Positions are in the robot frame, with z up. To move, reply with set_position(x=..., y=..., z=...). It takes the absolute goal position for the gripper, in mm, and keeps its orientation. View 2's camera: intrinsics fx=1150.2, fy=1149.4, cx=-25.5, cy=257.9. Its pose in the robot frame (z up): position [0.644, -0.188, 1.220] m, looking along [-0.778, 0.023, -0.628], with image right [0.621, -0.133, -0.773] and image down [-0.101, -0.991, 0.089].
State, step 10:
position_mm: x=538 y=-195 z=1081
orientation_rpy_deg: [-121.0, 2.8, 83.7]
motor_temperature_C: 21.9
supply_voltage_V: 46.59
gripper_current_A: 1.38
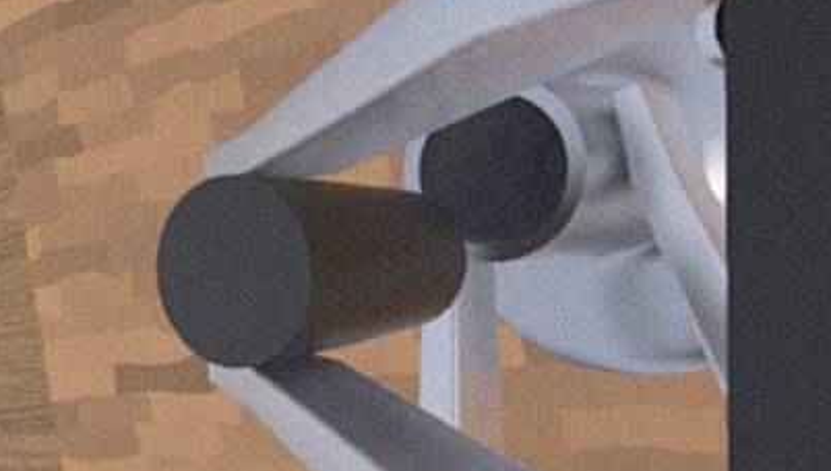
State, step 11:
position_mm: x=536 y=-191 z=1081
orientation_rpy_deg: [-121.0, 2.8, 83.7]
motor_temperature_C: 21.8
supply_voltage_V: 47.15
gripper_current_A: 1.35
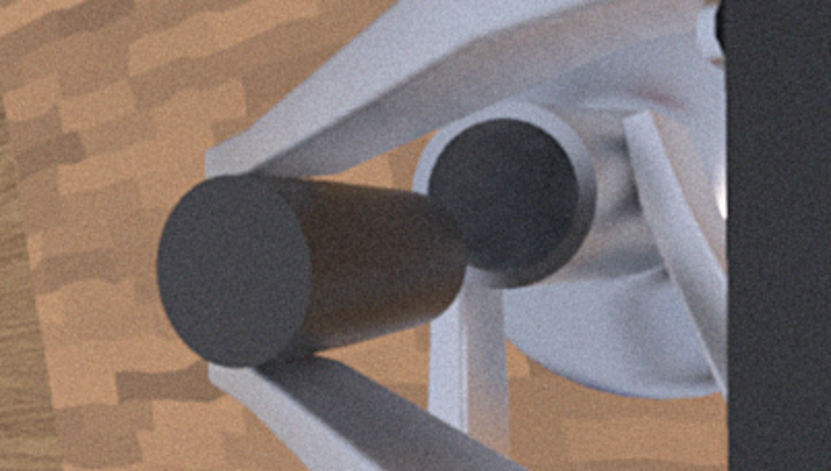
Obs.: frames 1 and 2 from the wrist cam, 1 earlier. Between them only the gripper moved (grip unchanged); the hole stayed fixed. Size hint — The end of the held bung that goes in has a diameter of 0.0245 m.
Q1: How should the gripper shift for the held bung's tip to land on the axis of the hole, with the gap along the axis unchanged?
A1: set_position(x=542, y=-182, z=1081)
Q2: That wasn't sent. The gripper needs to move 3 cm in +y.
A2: set_position(x=536, y=-161, z=1081)
